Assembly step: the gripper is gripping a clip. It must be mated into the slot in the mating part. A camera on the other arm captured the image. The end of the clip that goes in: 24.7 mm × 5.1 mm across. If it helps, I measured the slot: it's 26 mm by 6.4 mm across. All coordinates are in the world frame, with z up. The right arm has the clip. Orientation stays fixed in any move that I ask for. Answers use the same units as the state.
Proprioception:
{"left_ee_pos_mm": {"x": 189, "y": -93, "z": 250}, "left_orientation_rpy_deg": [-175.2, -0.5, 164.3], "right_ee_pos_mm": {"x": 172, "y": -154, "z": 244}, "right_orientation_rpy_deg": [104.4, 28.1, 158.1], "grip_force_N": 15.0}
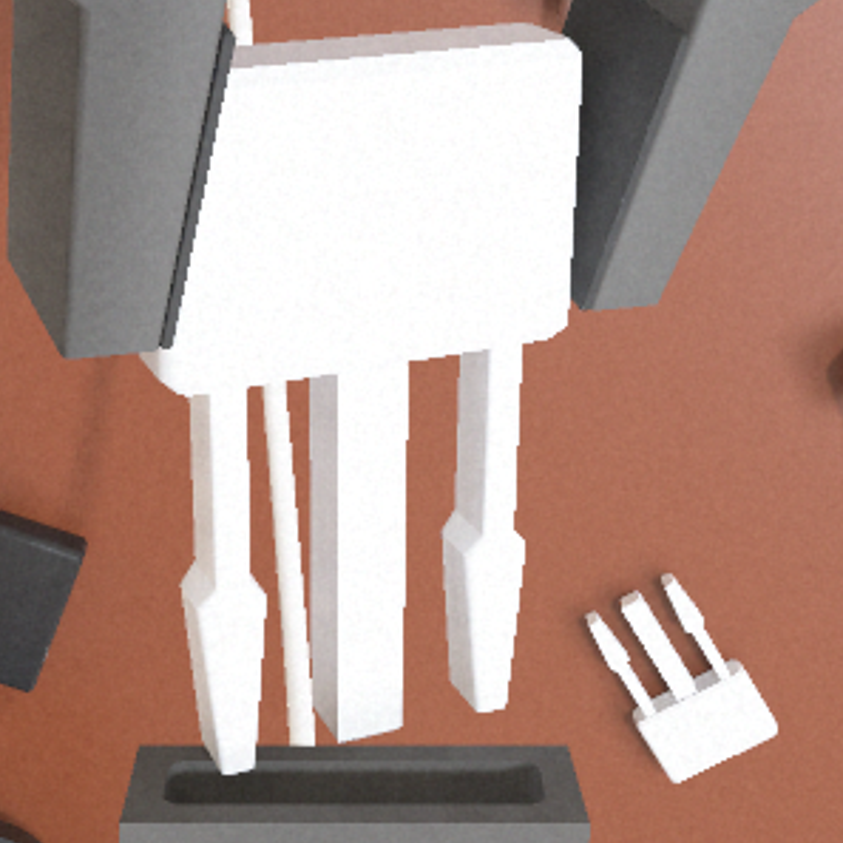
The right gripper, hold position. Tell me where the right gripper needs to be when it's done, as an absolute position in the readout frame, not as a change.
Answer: {"x": 172, "y": -154, "z": 244}

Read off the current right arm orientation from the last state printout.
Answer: [104.4, 28.1, 158.1]
